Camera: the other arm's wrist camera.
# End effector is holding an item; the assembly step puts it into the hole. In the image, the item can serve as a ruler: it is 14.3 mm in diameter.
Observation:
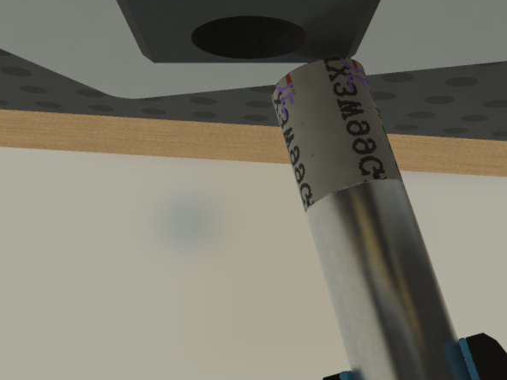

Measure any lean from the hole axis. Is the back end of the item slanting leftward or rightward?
It slants rightward.
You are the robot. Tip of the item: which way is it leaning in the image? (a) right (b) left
b
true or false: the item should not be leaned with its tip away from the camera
true
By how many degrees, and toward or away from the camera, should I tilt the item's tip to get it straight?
11 degrees, toward the camera.
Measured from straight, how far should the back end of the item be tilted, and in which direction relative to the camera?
11°, away from the camera
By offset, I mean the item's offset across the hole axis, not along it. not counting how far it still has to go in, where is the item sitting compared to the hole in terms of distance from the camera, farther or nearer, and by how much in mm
farther, 5.1 mm
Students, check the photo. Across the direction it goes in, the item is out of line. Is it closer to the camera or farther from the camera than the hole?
Farther
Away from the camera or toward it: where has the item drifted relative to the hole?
Away from it
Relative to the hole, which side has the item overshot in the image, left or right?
Right
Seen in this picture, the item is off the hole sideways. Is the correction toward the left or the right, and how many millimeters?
Toward the left, 9.8 mm
